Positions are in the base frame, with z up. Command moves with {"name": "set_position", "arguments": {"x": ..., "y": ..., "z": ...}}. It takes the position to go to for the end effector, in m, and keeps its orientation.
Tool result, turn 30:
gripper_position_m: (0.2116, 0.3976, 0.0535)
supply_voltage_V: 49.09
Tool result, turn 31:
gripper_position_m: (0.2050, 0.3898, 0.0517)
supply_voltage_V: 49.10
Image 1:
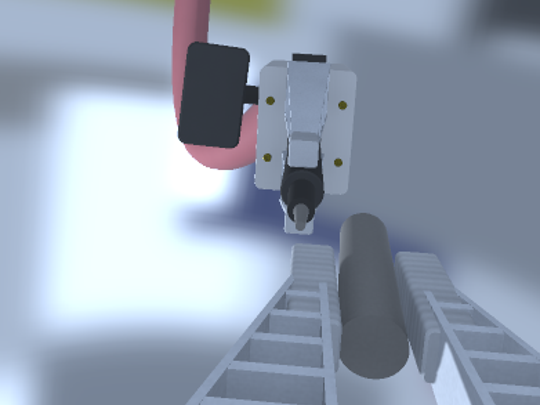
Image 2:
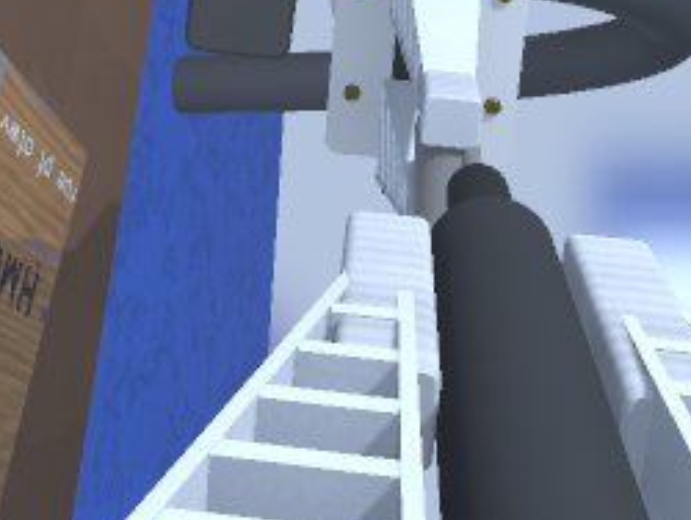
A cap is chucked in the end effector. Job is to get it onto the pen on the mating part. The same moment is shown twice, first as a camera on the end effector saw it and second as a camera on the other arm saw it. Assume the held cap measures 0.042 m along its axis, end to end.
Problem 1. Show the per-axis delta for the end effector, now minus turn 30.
(-0.0066, -0.0078, -0.0018)
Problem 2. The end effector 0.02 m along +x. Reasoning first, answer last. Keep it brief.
Now at (0.2050, 0.3898, 0.0517)
Move by (0.0200, 0.0000, 0.0000)
x: 0.2050 + 0.0200 = 0.2250
y: 0.3898 + 0.0000 = 0.3898
z: 0.0517 + 0.0000 = 0.0517
Final answer: {"name": "set_position", "arguments": {"x": 0.2250, "y": 0.3898, "z": 0.0517}}
